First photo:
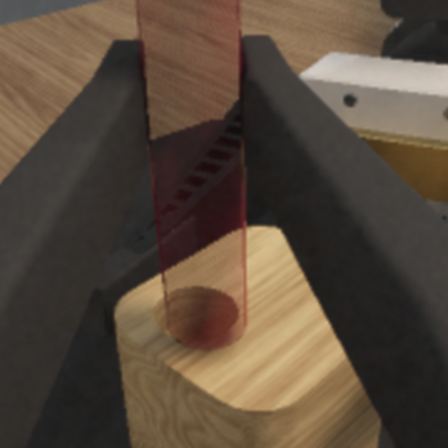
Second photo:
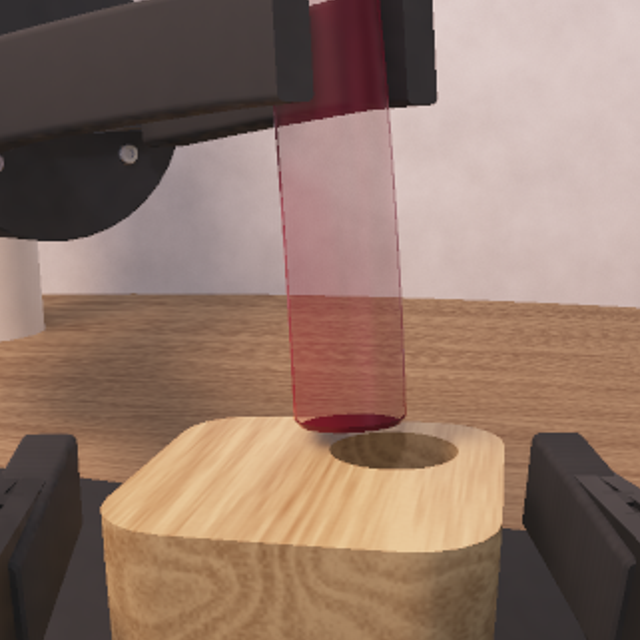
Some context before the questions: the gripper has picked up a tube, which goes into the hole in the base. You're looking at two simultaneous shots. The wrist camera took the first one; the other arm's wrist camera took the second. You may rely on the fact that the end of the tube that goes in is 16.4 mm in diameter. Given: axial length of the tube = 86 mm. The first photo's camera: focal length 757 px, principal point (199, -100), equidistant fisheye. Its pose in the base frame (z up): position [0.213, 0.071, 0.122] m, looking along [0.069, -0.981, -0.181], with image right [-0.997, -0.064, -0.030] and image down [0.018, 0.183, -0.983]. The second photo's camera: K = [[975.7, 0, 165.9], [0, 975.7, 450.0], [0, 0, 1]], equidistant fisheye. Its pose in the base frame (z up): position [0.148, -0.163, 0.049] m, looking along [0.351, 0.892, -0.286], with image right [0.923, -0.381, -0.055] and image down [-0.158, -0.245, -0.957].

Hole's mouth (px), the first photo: (195, 312)
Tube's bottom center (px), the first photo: (207, 324)
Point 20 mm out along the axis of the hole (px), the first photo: (192, 240)
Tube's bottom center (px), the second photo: (350, 423)
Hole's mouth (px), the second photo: (394, 449)
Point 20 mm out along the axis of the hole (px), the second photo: (394, 308)
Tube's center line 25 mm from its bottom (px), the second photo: (341, 249)
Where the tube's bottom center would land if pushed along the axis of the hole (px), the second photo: (350, 441)
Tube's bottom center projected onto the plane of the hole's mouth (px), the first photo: (207, 334)

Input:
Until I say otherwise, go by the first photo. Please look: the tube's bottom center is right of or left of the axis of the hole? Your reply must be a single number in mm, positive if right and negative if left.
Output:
2.3

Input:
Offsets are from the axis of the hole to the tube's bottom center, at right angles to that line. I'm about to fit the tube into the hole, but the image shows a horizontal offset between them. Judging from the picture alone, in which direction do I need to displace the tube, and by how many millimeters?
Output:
Left, 2.3 mm.

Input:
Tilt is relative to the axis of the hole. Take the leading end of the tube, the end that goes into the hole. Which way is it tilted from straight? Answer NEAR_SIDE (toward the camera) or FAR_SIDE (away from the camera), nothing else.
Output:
FAR_SIDE

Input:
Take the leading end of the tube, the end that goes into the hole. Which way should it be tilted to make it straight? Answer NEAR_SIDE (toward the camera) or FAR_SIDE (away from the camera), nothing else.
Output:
NEAR_SIDE

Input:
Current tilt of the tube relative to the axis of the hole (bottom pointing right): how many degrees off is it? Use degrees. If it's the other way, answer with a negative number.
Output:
1

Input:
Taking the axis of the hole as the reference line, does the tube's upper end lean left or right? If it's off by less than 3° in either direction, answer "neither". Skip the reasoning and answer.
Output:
neither

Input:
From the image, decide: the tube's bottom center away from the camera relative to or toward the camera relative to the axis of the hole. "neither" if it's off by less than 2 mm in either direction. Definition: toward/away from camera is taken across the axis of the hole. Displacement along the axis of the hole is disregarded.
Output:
Toward

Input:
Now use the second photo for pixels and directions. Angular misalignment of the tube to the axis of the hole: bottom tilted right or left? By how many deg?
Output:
Right, 2°

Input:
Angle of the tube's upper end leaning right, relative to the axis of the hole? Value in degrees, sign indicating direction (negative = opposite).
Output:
-2
